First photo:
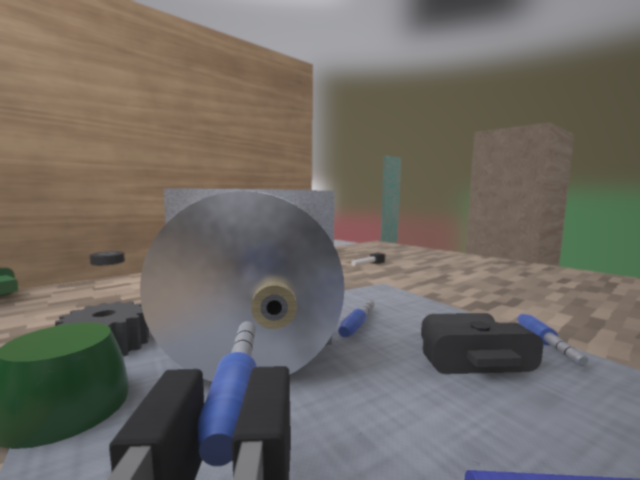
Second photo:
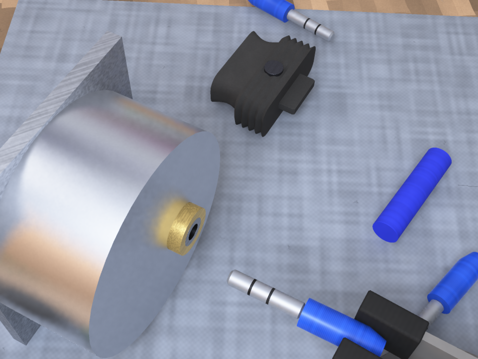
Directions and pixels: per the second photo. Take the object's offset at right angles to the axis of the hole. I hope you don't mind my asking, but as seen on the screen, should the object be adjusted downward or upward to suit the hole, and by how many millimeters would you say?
Upward, 9.0 mm
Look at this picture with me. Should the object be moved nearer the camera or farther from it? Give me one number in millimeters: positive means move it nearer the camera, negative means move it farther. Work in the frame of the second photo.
-3.4 mm
